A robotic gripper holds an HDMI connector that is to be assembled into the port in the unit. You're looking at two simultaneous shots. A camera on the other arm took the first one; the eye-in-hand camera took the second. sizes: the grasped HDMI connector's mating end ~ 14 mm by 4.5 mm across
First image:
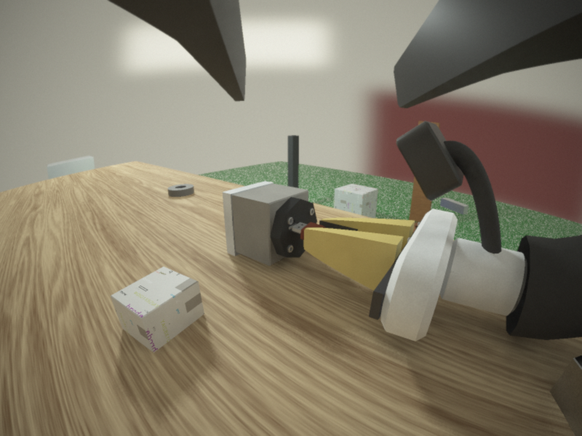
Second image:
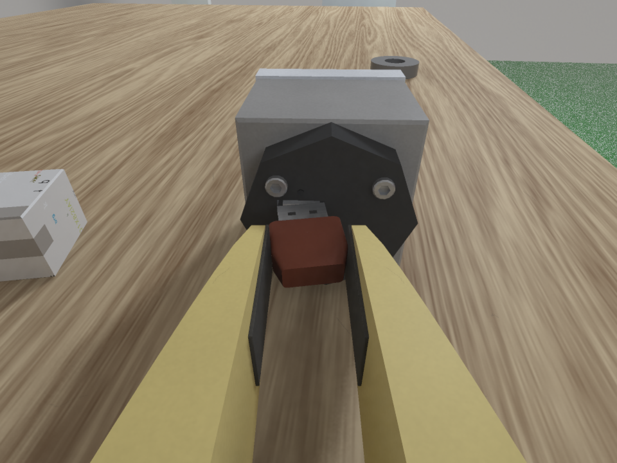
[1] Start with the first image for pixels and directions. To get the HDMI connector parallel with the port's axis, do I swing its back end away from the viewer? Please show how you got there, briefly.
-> Tip at (295, 227)
10 mm back along its center line: (306, 230)
If it were straight, that would be at (305, 229)
The difference has a component of 1.3 px away from the viewer
At about 0.64 px/mm, that's 1.3 / 0.64 = 2.0 mm
Its back end leans asin(2.0 / 10) = 12° that way, so its tip points toward the viewer
Answer: No
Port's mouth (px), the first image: (294, 226)
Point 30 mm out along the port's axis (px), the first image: (324, 235)
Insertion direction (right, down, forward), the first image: [-0.79, -0.21, 0.58]
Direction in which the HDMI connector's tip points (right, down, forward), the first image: [-0.88, -0.26, 0.40]
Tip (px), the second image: (300, 209)
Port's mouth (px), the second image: (300, 207)
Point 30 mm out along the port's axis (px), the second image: (293, 276)
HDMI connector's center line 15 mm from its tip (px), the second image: (307, 244)
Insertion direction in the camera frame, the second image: [0.04, -0.60, 0.80]
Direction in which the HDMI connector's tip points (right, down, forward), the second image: [-0.14, -0.67, 0.73]
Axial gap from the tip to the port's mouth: 1.4 mm
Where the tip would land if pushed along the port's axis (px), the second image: (301, 207)
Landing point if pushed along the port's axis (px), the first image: (294, 226)
